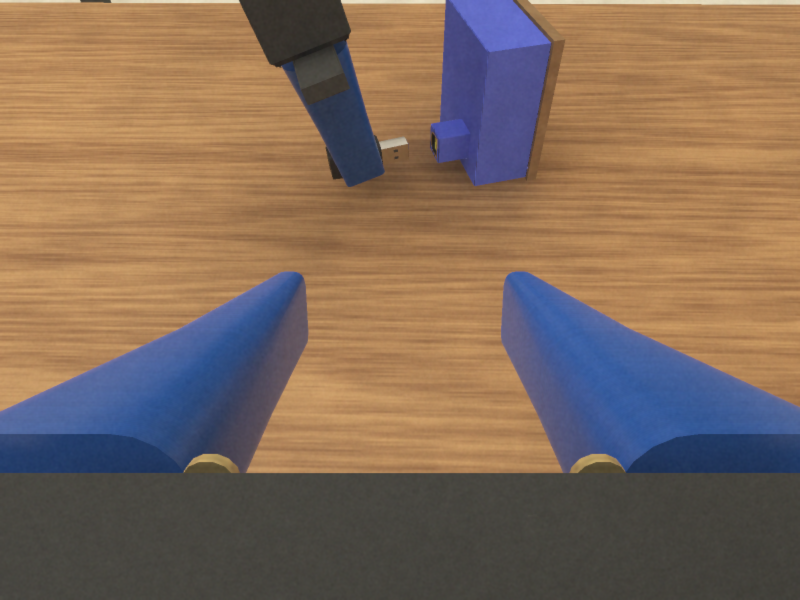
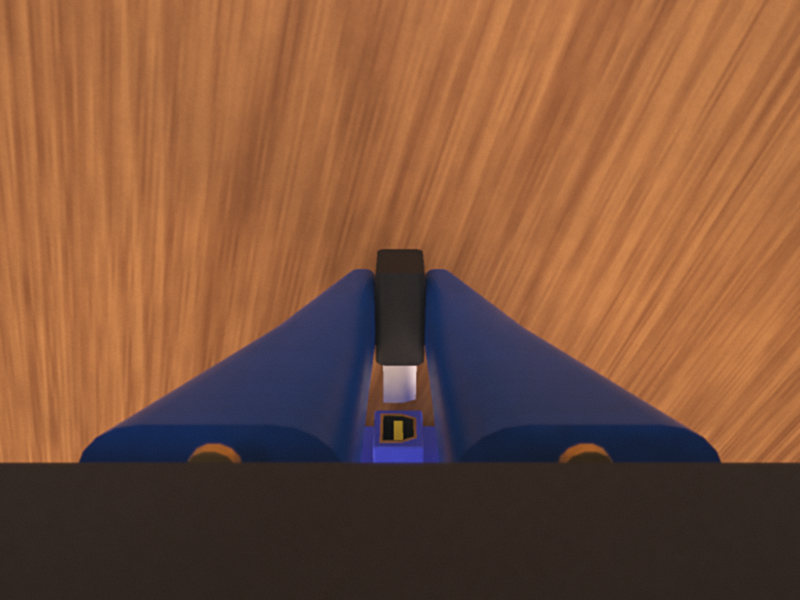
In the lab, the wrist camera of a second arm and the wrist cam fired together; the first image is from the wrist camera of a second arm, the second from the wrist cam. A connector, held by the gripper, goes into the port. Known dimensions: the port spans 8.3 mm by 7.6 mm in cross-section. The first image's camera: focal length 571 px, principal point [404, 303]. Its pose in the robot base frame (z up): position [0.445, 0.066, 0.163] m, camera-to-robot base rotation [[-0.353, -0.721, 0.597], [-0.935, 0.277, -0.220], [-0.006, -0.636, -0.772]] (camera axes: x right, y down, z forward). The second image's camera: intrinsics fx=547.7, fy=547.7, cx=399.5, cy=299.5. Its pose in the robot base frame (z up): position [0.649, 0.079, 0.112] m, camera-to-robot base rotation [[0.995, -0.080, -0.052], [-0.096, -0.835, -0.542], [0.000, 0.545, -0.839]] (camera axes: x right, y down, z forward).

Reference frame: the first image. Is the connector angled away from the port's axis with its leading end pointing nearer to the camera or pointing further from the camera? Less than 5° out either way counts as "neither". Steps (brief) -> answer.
If it were straight, the connector would be seen about 78° from end-on
It's seen about 80° from end-on
Its tail end leans 80 - 78 = 2° further from the camera, so its leading end points nearer to the camera
=> neither
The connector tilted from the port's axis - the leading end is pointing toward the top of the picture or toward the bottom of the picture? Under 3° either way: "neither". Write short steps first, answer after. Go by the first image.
Leading end at [406, 146]
30 mm back along its center line: [338, 161]
If it were straight, that would be at [338, 158]
The difference has a component of 3.2 px toward the bottom of the picture
At about 2.44 px/mm, that's 3.2 / 2.44 = 1.3 mm
Its tail end leans asin(1.3 / 30) = 2° that way, so its leading end points toward the top of the picture
=> neither
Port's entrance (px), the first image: [434, 143]
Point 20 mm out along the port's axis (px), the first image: [389, 151]
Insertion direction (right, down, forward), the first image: [0.96, -0.21, 0.16]
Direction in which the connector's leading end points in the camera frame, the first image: [0.96, -0.24, 0.12]
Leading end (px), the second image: [399, 392]
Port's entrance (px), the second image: [398, 427]
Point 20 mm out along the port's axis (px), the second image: [398, 365]
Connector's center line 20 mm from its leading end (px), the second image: [399, 319]
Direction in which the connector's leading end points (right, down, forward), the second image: [0.00, 0.87, 0.50]
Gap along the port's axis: 12.3 mm
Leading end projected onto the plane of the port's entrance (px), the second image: [399, 429]
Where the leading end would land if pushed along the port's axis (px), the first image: [434, 142]
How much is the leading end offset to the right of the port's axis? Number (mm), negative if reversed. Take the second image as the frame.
0.4
